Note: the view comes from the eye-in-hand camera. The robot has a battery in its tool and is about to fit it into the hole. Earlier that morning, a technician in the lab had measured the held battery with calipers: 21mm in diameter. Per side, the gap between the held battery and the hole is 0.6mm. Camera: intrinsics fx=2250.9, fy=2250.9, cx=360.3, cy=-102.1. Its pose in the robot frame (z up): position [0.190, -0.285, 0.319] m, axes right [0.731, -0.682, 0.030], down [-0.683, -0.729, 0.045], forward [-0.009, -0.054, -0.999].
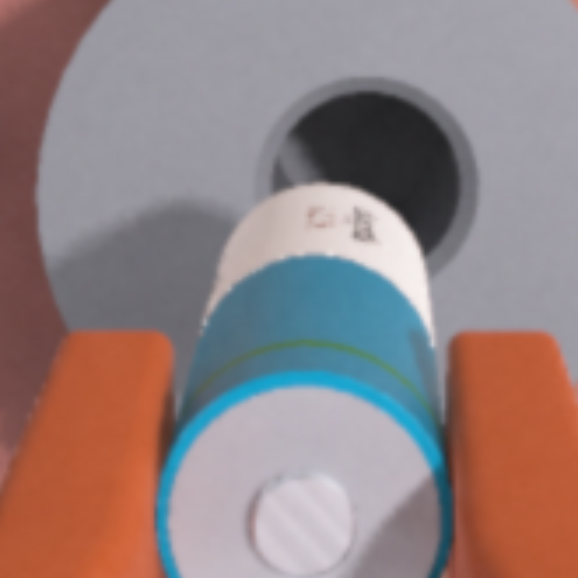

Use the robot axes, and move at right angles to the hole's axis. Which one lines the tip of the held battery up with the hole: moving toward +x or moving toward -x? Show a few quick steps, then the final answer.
Move to the right ≈ 5.7 mm, along [0.73, -0.68, 0.00]
Move toward the bottom of the picture ≈ -3.7 mm, along [-0.68, -0.73, 0.00]
x: 5.7 × 0.73 + -3.7 × -0.68 = 6.7 mm
Answer: +x
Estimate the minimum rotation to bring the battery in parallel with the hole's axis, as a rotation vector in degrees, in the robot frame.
[1, 2, 0]
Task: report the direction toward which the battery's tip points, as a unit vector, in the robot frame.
[0.03, -0.01, -1.00]
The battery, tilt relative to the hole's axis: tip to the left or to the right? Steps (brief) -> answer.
Tip at [321, 286]
50 mm back along its center line: [310, 435]
If it were straight, that would be at [329, 425]
The difference has a component of 19.0 px to the left
At about 12.76 px/mm, that's 19.0 / 12.76 = 1.5 mm
Its tail end leans asin(1.5 / 50) = 2° that way, so its tip points to the right
Answer: Right
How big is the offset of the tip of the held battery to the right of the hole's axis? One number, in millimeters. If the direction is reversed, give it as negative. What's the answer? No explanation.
-5.7
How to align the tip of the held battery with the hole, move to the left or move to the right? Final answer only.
Right
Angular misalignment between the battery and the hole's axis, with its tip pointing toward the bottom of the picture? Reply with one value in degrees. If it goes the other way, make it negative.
-1
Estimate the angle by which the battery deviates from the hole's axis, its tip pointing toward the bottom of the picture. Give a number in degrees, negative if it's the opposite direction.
-1
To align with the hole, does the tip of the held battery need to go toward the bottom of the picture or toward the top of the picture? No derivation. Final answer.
Up
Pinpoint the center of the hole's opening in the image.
[366, 188]
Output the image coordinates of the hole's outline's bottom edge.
[366, 282]
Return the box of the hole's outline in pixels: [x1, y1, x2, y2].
[271, 93, 461, 282]
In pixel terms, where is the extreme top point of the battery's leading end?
[321, 183]
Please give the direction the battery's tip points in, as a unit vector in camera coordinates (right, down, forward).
[0.00, -0.06, 1.00]
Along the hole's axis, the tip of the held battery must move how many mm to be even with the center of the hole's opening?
Unclear from nearly end-on: probably 27 to 55 mm. A look from the side would settle it.
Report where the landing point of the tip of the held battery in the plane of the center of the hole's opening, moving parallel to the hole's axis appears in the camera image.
[318, 220]
